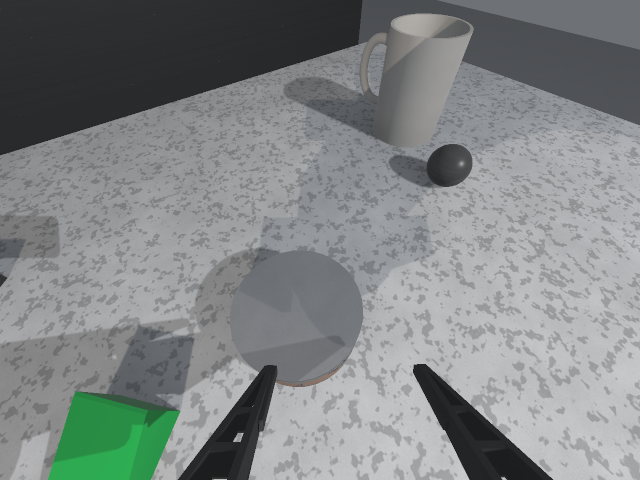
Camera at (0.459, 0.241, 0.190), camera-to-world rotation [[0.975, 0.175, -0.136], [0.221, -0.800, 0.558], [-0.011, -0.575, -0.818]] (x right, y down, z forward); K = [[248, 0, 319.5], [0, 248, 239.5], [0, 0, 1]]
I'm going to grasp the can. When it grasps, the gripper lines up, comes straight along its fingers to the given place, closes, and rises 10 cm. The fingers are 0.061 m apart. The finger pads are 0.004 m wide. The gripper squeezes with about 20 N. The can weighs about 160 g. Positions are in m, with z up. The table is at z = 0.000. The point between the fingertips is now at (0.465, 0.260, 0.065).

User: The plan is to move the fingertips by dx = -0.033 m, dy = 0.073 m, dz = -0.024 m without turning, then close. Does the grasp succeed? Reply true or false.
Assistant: false

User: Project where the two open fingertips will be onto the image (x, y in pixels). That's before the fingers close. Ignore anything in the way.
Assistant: (271, 250) and (357, 249)

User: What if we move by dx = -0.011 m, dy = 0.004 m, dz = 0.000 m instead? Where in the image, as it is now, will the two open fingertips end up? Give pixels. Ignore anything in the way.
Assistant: (257, 354) and (388, 353)

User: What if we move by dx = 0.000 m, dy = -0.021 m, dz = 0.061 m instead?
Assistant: (199, 435) and (501, 433)

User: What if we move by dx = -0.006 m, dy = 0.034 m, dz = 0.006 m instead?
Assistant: (285, 291) and (405, 290)

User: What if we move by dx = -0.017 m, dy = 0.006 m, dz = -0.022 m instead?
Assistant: (258, 355) and (369, 354)
